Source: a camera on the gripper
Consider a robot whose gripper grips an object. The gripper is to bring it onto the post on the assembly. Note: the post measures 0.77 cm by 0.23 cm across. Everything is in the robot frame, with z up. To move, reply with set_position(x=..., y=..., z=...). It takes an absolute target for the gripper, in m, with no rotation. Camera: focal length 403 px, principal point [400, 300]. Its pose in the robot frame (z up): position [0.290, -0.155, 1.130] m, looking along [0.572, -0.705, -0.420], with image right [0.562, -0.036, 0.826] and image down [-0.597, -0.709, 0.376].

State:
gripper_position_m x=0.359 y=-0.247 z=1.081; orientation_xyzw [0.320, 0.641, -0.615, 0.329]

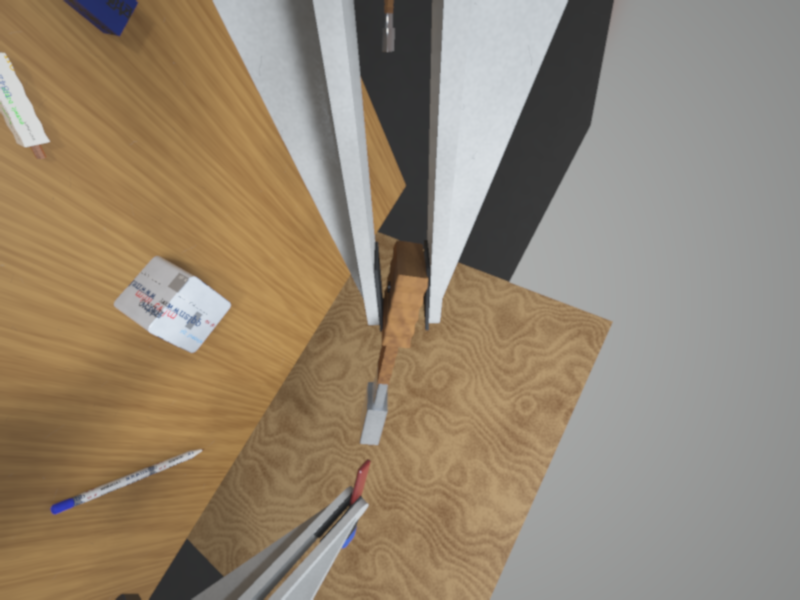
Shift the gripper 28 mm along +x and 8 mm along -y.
set_position(x=0.387, y=-0.255, z=1.081)
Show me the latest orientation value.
[0.320, 0.641, -0.615, 0.329]
